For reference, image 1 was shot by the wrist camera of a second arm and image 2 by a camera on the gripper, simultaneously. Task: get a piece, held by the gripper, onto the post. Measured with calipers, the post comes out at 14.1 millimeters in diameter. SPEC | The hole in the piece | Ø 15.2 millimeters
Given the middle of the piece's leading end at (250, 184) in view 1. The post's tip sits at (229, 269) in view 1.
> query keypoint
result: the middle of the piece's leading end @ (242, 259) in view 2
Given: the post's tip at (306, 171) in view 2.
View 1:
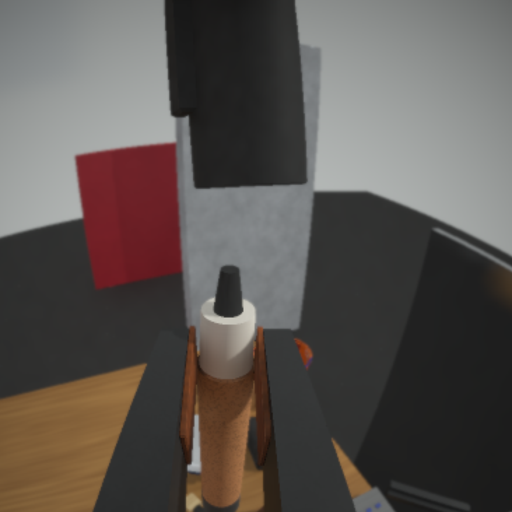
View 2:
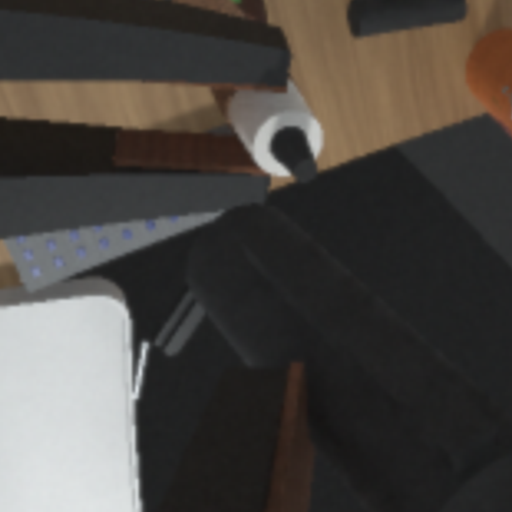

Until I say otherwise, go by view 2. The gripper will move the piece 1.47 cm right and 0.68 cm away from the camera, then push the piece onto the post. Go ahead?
No. Swing the piece's rear end 12° left, pivoting on its leading end. Then make that move, and push it straight on.

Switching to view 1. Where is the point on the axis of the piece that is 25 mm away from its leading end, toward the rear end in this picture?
(240, 32)

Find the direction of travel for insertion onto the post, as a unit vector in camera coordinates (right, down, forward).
[-0.04, 0.81, 0.59]

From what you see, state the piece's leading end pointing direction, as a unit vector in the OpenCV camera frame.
[0.06, 0.90, 0.44]

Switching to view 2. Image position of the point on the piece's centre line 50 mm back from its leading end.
(459, 485)

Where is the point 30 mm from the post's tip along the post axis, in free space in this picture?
(371, 272)

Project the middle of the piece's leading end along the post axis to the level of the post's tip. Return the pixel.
(209, 184)

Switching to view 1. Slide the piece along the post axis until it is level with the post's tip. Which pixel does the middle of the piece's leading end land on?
(242, 307)
